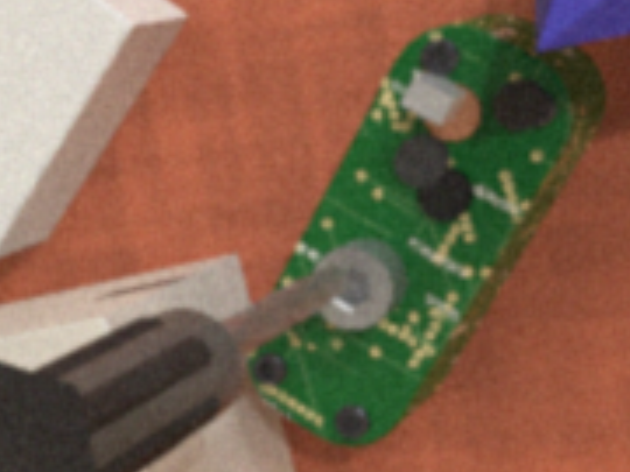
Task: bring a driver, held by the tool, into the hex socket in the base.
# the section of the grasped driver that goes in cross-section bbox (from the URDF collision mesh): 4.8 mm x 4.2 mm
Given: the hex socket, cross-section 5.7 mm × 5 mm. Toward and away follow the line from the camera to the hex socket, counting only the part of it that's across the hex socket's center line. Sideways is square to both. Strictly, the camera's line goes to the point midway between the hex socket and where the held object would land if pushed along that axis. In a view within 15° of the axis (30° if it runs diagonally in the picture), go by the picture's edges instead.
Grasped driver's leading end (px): (333, 280)
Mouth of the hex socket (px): (350, 288)
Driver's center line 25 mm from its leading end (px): (261, 321)
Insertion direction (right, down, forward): [0.54, -0.24, 0.81]
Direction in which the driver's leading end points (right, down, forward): [0.54, -0.24, 0.81]
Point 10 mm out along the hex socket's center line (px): (325, 304)
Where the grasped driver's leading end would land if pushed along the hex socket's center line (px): (347, 271)

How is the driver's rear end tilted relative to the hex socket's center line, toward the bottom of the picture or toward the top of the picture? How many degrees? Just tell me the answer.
0°

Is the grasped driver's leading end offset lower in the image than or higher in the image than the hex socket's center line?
Higher

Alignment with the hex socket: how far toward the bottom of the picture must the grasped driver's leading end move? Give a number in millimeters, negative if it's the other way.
2.2

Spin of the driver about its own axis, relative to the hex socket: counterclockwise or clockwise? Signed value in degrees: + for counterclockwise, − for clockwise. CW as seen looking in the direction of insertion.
0

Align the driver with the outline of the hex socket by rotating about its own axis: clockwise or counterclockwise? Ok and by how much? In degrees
0°
